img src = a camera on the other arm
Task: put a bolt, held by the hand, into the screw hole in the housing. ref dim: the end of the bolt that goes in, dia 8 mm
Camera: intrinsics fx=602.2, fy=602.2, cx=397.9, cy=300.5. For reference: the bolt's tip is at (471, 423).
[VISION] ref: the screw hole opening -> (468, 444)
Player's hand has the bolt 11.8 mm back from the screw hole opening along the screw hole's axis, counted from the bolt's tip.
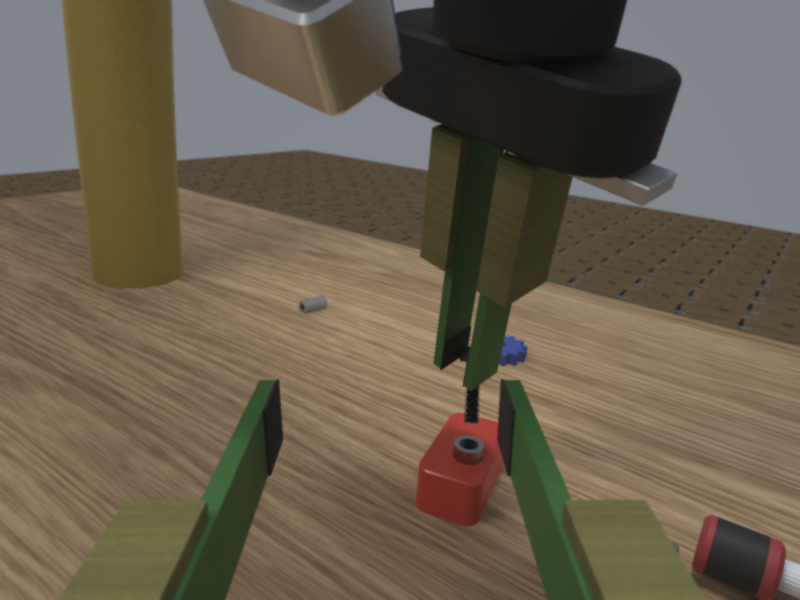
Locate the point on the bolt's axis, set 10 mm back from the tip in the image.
(472, 401)
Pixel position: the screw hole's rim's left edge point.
(459, 442)
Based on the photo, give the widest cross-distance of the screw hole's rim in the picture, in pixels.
19 px
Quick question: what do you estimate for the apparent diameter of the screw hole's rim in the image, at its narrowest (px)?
11 px
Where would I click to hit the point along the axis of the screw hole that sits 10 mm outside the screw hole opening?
(471, 426)
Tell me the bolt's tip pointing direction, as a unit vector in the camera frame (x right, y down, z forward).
[-0.06, 0.99, -0.12]
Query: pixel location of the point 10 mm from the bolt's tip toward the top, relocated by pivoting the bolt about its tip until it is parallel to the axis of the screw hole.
(473, 404)
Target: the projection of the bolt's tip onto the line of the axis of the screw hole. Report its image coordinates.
(471, 422)
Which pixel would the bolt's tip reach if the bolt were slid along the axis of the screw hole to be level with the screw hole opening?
(468, 444)
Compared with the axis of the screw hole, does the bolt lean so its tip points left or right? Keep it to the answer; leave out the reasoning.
right
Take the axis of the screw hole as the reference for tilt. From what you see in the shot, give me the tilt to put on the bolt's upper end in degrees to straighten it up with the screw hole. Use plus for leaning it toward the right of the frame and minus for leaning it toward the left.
4°
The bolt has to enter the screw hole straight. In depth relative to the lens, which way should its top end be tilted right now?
Toward the lens
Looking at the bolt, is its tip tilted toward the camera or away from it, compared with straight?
toward
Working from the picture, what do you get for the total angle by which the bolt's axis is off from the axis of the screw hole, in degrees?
27°
